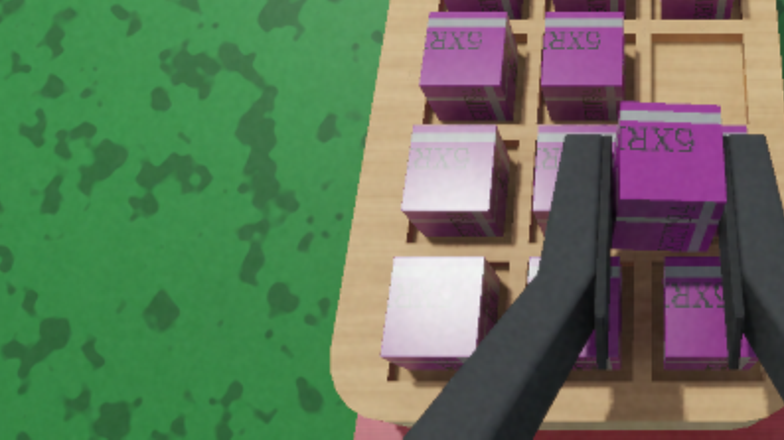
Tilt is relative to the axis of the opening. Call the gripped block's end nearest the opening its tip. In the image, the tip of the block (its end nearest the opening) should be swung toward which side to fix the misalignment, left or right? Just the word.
right
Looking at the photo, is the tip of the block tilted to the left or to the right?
To the left.
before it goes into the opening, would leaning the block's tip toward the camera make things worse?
yes
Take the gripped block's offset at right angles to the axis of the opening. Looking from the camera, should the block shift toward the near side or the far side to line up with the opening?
Far side
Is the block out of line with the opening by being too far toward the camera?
Yes
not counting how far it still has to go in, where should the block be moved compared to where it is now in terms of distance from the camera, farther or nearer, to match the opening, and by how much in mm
farther, 34 mm
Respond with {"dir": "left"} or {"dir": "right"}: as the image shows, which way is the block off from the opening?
{"dir": "left"}
